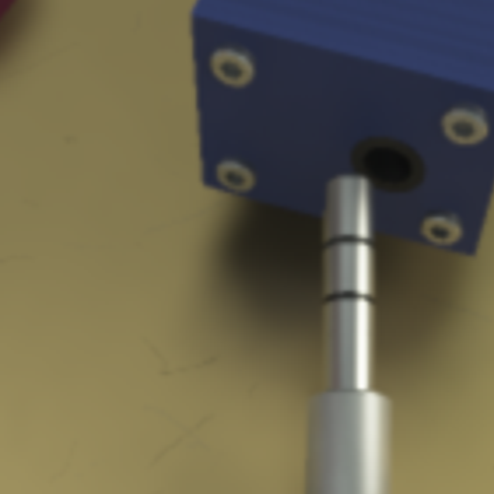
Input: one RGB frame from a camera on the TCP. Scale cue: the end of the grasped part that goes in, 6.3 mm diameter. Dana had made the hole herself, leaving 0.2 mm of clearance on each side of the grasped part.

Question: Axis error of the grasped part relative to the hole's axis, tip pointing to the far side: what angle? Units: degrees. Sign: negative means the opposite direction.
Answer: -12
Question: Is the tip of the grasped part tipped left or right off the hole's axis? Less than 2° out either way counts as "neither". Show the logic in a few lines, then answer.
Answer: Tip at (349, 180)
30 mm back along its center line: (348, 402)
If it were straight, that would be at (283, 369)
The difference has a component of 73.0 px right
At about 8.18 px/mm, that's 73.0 / 8.18 = 8.9 mm
Its back end leans asin(8.9 / 30) = 17° that way, so its tip points left
So: left
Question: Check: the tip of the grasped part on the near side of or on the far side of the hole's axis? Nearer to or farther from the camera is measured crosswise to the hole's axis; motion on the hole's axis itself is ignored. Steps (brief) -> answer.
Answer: Tip at (349, 180), hole at (387, 165)
Gap along the axis ≈ 3.5 mm
Pushed straight in, it lands at (356, 160)
Its miss has a component of 6.5 px to the far side
Scale that way ≈ 5.14 px/mm
Offset = 6.5 / 5.14 = 1.3 mm
So: far side
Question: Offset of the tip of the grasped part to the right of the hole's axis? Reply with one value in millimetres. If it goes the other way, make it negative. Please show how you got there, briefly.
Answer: Tip at (349, 180), hole at (387, 165)
Gap along the axis ≈ 3.5 mm
Pushed straight in, it lands at (356, 160)
Its miss has a component of 31.1 px left
Scale that way ≈ 7.61 px/mm
Offset = 31.1 / 7.61 = 4.1 mm
So: -4.1
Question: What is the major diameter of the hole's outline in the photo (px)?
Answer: 51
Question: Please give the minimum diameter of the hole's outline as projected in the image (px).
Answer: 34
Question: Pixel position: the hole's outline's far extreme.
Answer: (382, 181)
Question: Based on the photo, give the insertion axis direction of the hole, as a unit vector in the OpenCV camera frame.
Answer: [0.26, -0.86, 0.43]
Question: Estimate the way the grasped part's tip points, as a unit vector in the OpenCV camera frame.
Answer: [0.01, -0.98, 0.20]
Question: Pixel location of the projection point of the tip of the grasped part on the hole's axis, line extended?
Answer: (381, 185)
